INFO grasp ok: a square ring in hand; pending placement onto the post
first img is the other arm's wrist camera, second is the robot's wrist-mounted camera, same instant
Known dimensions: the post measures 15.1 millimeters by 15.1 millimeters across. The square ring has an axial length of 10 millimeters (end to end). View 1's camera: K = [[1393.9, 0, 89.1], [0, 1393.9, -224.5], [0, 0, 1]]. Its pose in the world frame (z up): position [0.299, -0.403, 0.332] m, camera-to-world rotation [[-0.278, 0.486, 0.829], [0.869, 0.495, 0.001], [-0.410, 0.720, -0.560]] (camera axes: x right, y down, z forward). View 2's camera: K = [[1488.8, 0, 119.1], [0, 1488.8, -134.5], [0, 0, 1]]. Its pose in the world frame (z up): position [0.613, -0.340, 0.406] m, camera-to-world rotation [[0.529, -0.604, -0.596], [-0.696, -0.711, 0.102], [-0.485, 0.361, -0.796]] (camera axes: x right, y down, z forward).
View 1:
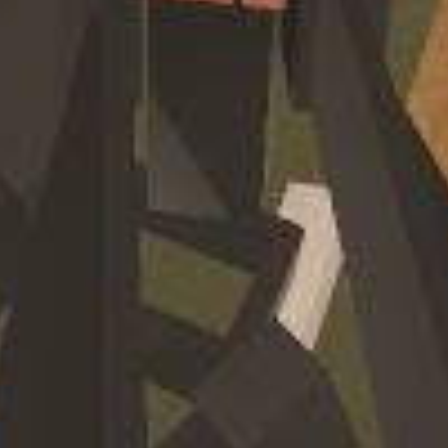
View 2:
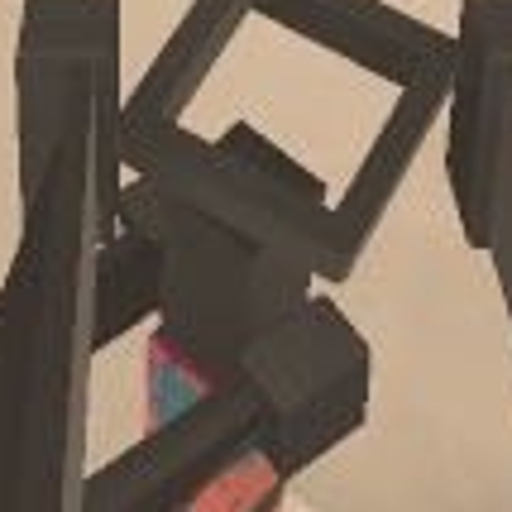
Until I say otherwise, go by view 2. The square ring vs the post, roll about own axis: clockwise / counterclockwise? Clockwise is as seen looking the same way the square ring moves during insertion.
counterclockwise
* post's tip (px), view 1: (212, 173)
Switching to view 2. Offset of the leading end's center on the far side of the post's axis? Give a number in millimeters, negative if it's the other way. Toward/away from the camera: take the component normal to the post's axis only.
-2.3
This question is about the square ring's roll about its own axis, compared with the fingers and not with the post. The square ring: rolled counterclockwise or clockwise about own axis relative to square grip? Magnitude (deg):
clockwise, 31 degrees
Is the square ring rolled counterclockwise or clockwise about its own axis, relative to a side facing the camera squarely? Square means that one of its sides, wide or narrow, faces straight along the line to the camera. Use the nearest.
clockwise
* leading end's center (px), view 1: (178, 252)
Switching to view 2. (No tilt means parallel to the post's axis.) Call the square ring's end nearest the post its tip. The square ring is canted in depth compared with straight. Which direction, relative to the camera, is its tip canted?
Away from the camera
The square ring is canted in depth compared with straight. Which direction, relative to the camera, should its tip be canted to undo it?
Toward the camera
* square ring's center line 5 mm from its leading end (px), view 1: (173, 277)
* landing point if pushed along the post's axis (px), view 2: (275, 204)
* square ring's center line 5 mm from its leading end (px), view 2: (289, 101)
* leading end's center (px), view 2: (286, 120)
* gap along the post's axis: 18.1 mm
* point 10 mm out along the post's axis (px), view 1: (210, 222)
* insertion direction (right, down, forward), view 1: [-0.03, -0.84, -0.54]
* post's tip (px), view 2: (246, 185)
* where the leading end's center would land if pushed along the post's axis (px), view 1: (179, 166)
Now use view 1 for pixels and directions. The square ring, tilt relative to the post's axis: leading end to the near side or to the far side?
far side
